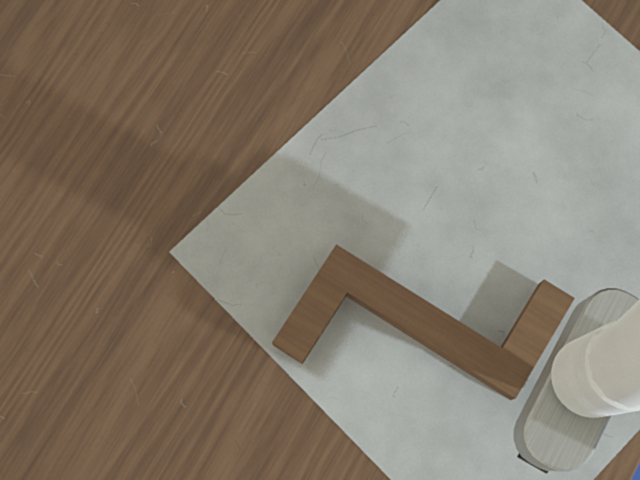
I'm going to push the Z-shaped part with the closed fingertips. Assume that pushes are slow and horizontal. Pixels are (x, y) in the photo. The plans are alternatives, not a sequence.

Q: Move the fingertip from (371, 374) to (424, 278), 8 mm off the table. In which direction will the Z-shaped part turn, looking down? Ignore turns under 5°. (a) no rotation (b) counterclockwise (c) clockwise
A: c

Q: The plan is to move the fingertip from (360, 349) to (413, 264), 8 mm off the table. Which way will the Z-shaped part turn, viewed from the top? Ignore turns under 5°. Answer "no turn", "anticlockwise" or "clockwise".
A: clockwise

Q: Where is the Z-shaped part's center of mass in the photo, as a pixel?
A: (423, 321)
